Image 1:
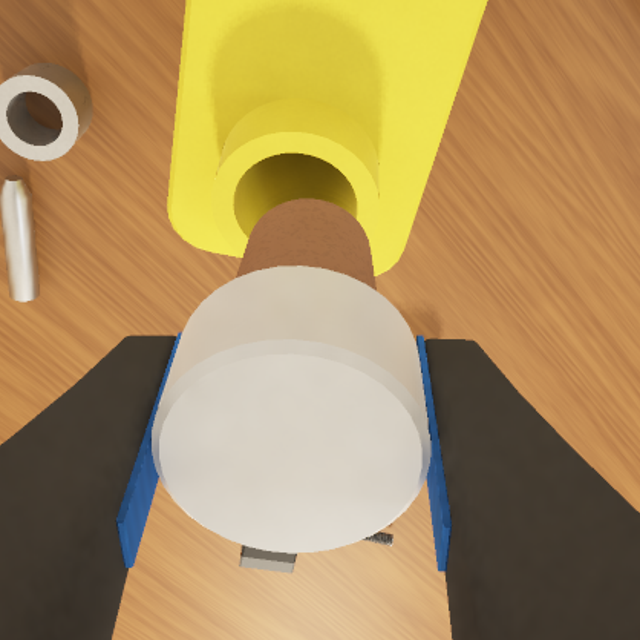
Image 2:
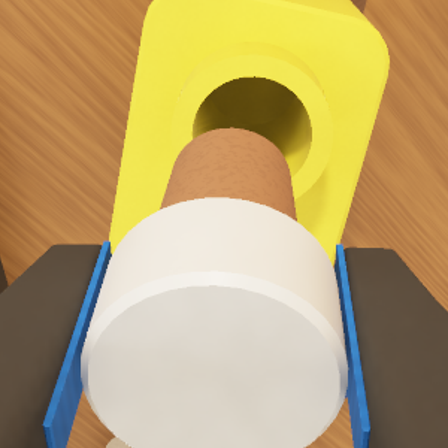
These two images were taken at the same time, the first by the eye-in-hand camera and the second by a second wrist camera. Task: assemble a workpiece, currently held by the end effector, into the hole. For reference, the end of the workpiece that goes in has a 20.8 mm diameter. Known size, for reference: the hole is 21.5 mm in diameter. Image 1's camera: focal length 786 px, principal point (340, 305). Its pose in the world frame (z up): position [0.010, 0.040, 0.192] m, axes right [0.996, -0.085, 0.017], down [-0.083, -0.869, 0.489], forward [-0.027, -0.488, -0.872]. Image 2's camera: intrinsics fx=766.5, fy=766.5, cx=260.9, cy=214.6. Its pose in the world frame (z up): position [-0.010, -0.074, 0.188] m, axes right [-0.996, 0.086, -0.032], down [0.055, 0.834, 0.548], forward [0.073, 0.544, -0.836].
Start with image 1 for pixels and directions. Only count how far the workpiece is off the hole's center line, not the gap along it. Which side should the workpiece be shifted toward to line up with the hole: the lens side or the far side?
the far side

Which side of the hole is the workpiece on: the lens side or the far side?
the lens side

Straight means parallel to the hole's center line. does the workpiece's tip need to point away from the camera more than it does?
no

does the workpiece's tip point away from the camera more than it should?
yes
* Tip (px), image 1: (308, 256)
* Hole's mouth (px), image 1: (295, 208)
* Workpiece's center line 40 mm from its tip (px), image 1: (293, 426)
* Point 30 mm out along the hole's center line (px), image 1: (281, 323)
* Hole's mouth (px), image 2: (252, 136)
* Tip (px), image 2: (231, 182)
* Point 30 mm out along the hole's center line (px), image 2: (251, 197)
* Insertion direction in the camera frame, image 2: [-0.01, -0.39, 0.92]
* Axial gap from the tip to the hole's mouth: 17.2 mm
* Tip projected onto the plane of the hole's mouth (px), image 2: (233, 149)
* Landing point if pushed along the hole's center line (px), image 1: (314, 196)
